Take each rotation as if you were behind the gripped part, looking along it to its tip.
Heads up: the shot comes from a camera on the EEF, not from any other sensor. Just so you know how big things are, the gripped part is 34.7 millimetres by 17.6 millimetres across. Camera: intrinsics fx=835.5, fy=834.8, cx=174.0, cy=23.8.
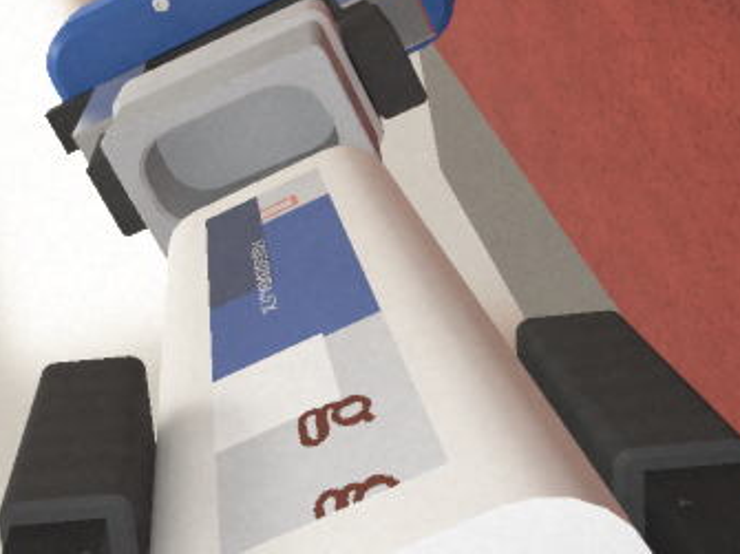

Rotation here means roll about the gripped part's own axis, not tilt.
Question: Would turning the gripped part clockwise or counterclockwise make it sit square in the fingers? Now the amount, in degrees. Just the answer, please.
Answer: clockwise, 21°
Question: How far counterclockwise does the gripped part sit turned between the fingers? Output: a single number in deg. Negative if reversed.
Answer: 21
